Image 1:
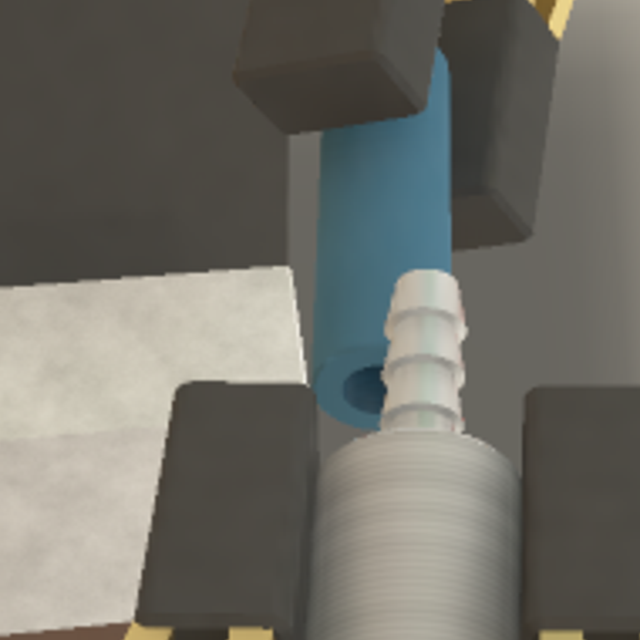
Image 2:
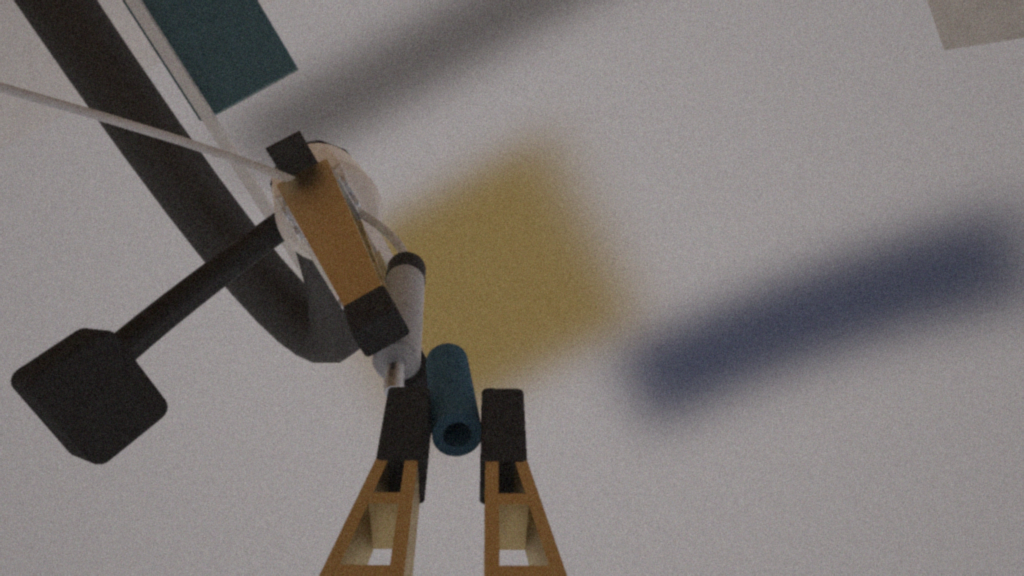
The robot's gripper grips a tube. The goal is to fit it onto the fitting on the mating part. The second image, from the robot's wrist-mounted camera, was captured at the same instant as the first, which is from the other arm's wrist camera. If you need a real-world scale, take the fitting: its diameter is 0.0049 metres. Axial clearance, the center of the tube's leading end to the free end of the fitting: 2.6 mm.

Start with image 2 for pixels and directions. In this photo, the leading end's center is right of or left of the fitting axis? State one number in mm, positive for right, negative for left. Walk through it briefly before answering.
Leading end at (446, 361), fitting at (393, 392)
Gap along the axis ≈ 2.6 mm
Pushed straight on, it lands at (446, 355)
Its miss has a component of 51.7 px right
Scale that way ≈ 4.39 px/mm
Offset = 51.7 / 4.39 = 11.8 mm
So: 11.8
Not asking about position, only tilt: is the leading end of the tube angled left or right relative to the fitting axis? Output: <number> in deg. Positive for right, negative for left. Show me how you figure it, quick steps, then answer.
Leading end at (446, 361)
30 mm back along its center line: (457, 434)
If it were straight, that would be at (447, 444)
The difference has a component of 8.7 px right
At about 5.37 px/mm, that's 8.7 / 5.37 = 1.6 mm
Its back end leans asin(1.6 / 30) = 3° that way, so its leading end points left
So: -3
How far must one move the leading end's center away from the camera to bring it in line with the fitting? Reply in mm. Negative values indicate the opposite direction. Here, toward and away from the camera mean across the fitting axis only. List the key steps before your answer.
Image 2: leading end at (446, 361), fitting at (393, 392)
Image 1: leading end at (381, 390), fitting at (427, 287)
Let g be the gap along the axis, d the offset away from image 2's camera, and s the offset to the right in image 2
s ≈ 11.8 mm
In image 2 it looks -7.9 mm out along the axis: 0.55 g + 0.83 d - 0.05 s = -7.9
In image 1 it looks -6.9 mm out along the axis: 0.81 g + 0.3 d - 0.5 s = -6.9
Solving: g = 2.7 mm, d = -10.6 mm
So: 10.6
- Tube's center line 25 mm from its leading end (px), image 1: (385, 121)
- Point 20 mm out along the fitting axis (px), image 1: (436, 42)
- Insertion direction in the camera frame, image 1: [0.01, 0.76, -0.65]
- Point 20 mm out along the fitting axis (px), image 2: (387, 446)
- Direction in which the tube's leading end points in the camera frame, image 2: [-0.15, -0.36, 0.92]
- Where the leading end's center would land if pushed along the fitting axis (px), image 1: (379, 422)
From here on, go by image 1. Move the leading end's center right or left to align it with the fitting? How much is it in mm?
Right, 2.6 mm
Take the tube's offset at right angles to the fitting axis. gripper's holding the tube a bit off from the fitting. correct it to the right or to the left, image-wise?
to the right
